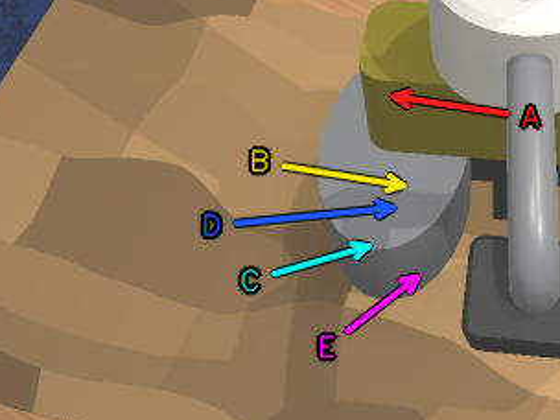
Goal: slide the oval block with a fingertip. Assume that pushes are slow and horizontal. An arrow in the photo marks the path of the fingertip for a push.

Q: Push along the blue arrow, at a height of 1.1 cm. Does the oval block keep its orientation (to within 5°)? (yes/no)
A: no
